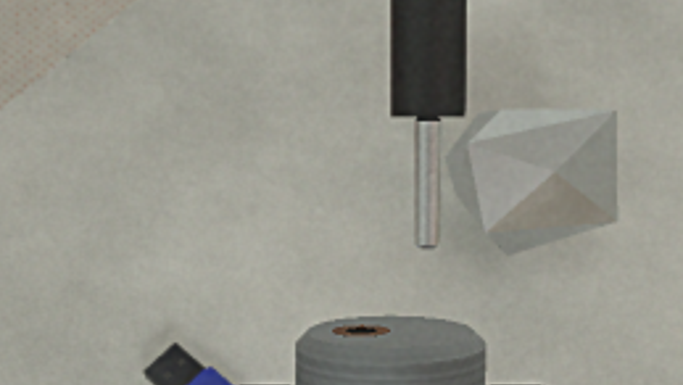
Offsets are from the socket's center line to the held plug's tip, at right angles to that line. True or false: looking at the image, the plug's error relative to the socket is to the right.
True
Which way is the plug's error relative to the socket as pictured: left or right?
Right
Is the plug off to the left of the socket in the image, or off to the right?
It's off to the right.
